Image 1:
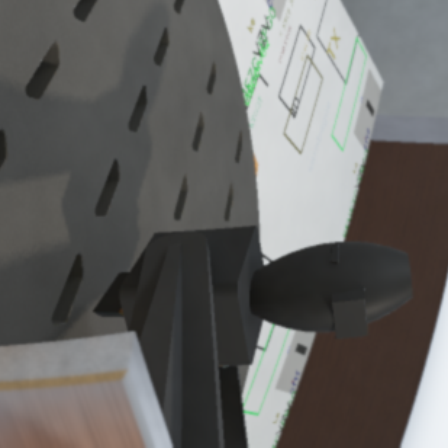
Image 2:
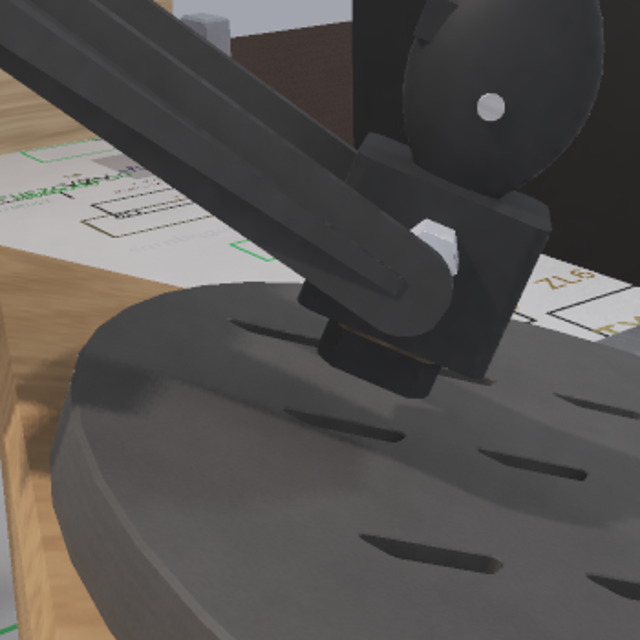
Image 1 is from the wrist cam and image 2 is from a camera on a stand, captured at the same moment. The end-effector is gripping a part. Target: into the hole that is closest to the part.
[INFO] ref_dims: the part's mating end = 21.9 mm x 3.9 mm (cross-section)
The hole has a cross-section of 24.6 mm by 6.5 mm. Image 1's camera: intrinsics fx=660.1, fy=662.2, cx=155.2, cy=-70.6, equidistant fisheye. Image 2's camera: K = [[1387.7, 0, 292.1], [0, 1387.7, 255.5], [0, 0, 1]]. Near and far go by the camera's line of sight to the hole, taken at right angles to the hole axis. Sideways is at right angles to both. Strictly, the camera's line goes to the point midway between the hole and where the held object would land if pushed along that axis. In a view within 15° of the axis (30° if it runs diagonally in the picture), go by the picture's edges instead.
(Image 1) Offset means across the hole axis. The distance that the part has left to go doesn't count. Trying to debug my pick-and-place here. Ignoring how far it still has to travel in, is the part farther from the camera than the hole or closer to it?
Farther
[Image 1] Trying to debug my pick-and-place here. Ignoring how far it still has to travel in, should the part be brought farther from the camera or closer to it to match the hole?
Closer
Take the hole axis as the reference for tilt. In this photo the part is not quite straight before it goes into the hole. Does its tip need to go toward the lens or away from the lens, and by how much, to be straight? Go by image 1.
Away from the lens, 5°
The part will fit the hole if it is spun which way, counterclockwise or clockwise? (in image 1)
counterclockwise
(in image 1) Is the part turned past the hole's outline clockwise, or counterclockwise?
clockwise
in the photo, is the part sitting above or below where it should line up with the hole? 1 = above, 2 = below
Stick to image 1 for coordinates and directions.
2
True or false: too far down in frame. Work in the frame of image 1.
True
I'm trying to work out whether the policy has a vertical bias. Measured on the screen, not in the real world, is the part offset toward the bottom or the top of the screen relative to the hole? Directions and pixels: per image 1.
Bottom
